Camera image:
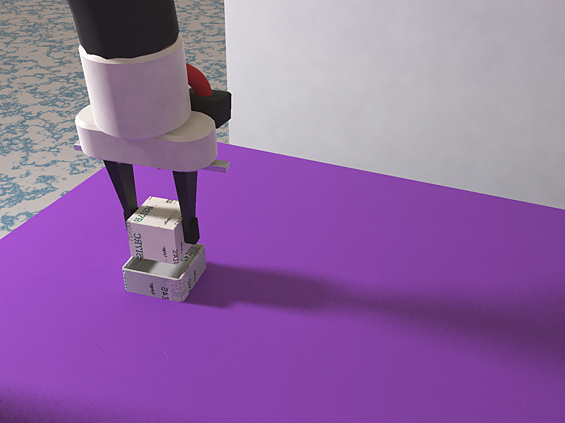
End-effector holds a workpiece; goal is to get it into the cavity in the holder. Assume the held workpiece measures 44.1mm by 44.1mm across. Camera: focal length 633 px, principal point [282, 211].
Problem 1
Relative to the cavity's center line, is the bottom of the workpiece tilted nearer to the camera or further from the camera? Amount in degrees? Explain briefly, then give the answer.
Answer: Bottom at [165, 247]
30 mm back along its center line: [162, 218]
If it were straight, that would be at [162, 218]
The difference has a component of 0.0 px further from the camera
At about 0.6 px/mm, that's 0.0 / 0.6 = 0.0 mm
Its rear end leans asin(0.0 / 30) = 0° that way
So: 0°
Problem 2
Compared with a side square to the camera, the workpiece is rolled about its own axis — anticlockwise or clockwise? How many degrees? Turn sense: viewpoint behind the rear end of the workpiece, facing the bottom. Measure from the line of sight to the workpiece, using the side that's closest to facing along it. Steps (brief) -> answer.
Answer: Across its bottom, its midline runs from [143, 243] to [187, 251]
Square to the camera, that would run from [140, 249] to [189, 244]
So it's rolled about 29° clockwise
So: 29° clockwise
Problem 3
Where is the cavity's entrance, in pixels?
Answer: [164, 256]
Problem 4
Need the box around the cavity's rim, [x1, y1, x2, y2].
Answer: [126, 237, 200, 277]
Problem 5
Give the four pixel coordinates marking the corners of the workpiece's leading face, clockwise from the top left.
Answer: [153, 230], [196, 238], [177, 264], [131, 256]
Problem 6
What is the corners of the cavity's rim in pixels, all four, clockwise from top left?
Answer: [152, 237], [200, 246], [178, 277], [126, 267]
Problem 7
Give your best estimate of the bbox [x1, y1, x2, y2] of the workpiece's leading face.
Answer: [131, 230, 196, 264]
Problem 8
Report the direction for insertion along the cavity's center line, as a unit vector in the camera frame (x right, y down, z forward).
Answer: [-0.01, 0.85, 0.52]
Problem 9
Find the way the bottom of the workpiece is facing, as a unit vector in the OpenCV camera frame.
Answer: [-0.01, 0.85, 0.52]
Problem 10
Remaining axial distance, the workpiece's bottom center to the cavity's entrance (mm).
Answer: 8.5 mm
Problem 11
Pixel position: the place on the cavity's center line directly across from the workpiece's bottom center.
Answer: [163, 248]
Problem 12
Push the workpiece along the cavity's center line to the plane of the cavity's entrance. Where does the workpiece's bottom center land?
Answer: [165, 254]
